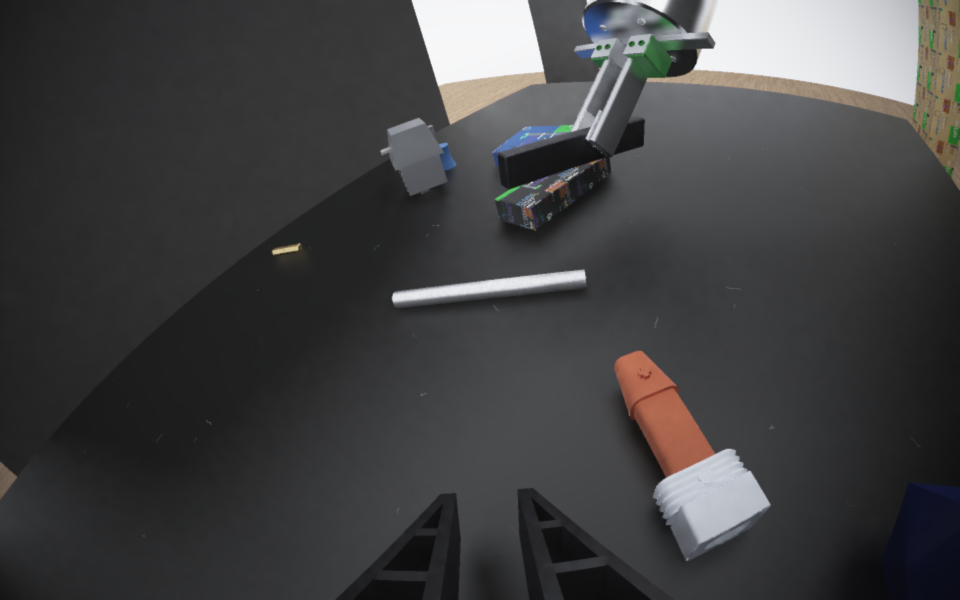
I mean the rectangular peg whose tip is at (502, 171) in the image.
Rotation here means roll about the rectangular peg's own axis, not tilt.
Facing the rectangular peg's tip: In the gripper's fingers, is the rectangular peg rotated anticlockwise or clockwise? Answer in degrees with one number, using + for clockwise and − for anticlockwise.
+11
